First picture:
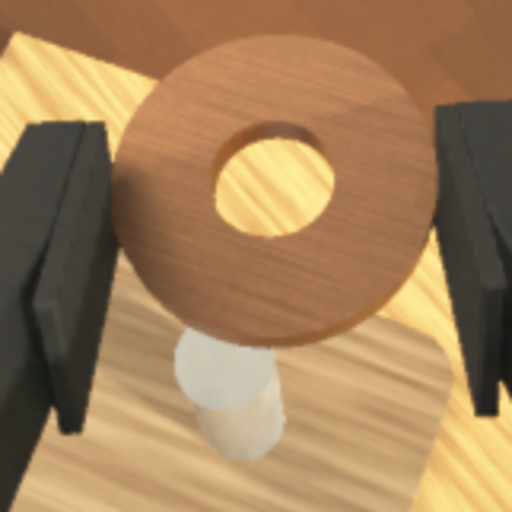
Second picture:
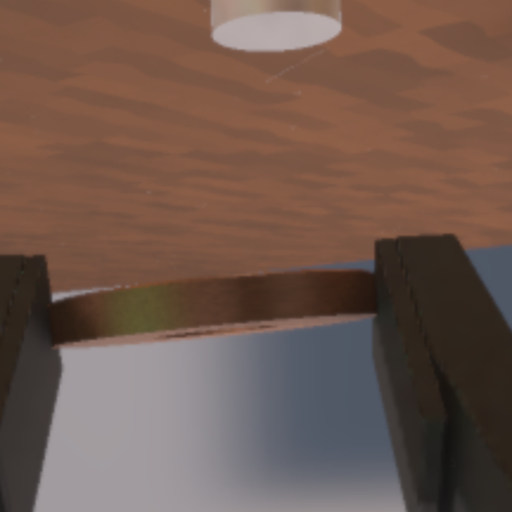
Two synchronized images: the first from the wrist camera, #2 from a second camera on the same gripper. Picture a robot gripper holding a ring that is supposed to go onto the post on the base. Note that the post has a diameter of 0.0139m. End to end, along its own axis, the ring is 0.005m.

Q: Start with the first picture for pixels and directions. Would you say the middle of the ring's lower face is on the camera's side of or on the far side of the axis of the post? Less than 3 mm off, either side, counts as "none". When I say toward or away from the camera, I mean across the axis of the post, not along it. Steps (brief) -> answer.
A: The first picture: leading end at (275, 193), post at (224, 360)
The second picture: leading end at (211, 289), post at (276, 32)
Let g be the gap along the axis, d the offset away from the first picture's camera, and s the offset to the right in the first picture
s ≈ 10.7 mm
In the first picture it looks 16.9 mm out along the axis: 0.26 g + 0.96 d - 0.12 s = 16.9
In the second picture it looks 29.3 mm out along the axis: 0.96 g + 0.29 d + 0.04 s = 29.3
Solving: g = 26.5 mm, d = 11.8 mm
Final answer: far side
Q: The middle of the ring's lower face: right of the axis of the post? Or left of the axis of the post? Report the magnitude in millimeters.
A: 10.7 mm right
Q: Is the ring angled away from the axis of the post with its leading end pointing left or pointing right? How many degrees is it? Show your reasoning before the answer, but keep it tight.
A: Leading end at (275, 193)
10 mm back along its center line: (267, 159)
If it were straight, that would be at (272, 159)
The difference has a component of 5.0 px left
At about 8.84 px/mm, that's 5.0 / 8.84 = 0.6 mm
Its back end leans asin(0.6 / 10) = 3° that way, so its leading end points right
Final answer: 3° right
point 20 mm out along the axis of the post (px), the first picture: (210, 318)
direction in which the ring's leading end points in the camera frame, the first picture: [0.10, 0.40, 0.91]
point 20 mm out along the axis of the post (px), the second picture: (284, 216)
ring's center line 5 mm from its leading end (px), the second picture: (215, 331)
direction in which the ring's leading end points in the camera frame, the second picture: [-0.10, -0.99, 0.05]
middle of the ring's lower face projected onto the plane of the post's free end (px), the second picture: (201, 69)
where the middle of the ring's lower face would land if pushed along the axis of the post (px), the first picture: (283, 266)
